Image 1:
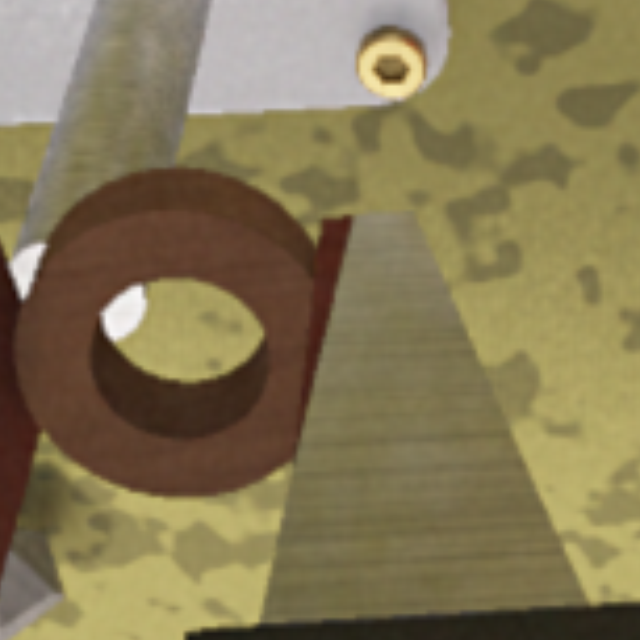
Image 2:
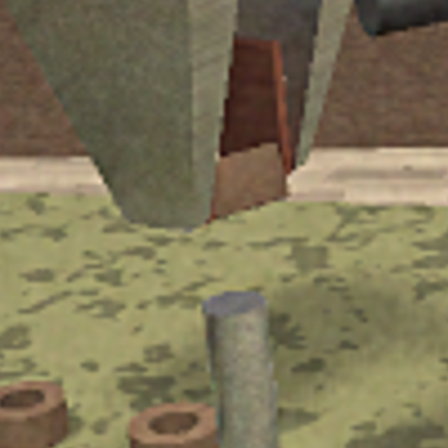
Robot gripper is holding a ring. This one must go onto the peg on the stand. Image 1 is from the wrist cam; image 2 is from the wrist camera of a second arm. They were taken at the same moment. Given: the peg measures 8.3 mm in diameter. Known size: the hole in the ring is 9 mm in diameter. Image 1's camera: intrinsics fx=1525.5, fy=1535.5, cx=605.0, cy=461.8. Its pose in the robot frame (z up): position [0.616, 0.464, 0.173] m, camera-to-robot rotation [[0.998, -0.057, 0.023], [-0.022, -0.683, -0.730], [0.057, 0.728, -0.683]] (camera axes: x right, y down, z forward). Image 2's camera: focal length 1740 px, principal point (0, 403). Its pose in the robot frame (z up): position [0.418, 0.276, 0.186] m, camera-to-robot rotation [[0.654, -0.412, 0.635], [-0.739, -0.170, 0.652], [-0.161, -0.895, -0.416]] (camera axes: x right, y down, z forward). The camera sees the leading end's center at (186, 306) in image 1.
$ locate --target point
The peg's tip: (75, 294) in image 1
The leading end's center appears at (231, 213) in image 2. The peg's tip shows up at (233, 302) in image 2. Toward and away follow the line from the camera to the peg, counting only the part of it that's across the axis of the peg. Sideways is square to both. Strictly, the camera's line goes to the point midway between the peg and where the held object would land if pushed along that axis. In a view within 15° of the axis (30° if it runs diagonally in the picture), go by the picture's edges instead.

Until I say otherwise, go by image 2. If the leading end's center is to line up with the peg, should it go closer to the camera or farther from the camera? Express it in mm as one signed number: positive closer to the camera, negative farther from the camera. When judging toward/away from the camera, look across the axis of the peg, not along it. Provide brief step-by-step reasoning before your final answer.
Image 2: leading end at (231, 213), peg at (233, 302)
Image 1: leading end at (186, 306), peg at (75, 294)
Let g be the gap along the axis, d the offset away from image 2's camera, and s the offset to the right in image 2
s ≈ 1.1 mm
In image 2 it looks 11.8 mm out along the axis: 0.92 g + 0.38 d = 11.8
In image 1 it looks -1.0 mm out along the axis: 0.68 g - 0.65 d + 0.33 s = -1.0
Solving: g = 8.4 mm, d = 10.8 mm
Answer: 10.8
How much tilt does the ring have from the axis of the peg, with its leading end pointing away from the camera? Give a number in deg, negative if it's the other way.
-18
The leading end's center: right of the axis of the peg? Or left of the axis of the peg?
right
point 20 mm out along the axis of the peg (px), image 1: (7, 540)
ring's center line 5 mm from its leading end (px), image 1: (182, 342)
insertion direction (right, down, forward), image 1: [-0.06, -0.73, 0.68]
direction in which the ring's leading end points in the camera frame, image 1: [-0.20, -0.47, 0.86]
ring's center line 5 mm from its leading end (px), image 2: (221, 177)
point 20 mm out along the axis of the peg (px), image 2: (216, 155)
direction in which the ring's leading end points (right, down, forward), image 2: [0.28, 0.96, 0.09]
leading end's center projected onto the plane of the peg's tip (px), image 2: (238, 271)
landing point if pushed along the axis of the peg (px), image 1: (204, 214)
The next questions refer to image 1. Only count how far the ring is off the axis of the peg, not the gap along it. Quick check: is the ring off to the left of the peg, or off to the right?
It's off to the right.
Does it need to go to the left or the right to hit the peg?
left
